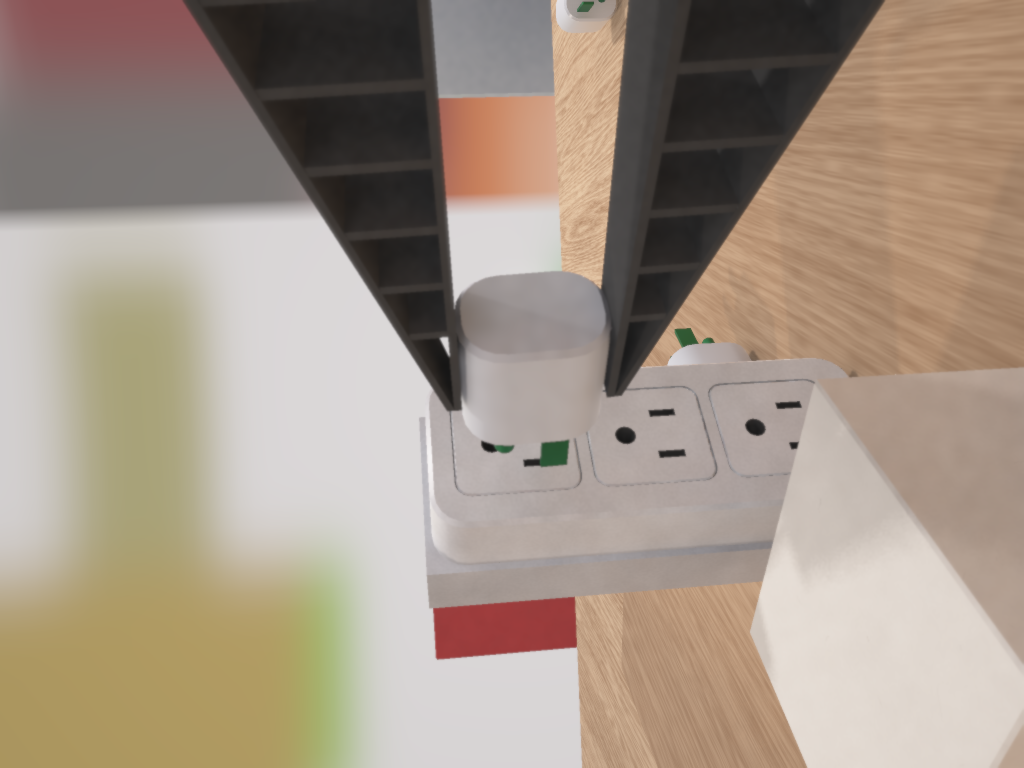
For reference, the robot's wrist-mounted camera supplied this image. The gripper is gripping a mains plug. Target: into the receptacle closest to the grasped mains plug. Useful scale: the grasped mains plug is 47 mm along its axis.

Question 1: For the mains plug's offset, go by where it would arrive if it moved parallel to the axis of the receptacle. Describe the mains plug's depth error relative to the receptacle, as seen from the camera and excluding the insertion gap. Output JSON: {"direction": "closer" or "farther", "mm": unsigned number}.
{"direction": "closer", "mm": 6.6}
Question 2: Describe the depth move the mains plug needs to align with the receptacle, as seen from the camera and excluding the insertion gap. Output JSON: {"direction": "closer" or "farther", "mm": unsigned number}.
{"direction": "farther", "mm": 6.6}
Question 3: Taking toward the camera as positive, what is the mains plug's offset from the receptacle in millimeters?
6.6 mm
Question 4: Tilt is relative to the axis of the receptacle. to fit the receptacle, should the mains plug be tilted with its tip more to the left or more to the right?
left
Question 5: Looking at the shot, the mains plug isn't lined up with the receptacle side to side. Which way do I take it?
Left
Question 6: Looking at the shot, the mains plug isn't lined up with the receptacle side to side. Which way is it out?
Right
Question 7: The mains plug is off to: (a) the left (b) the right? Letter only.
b
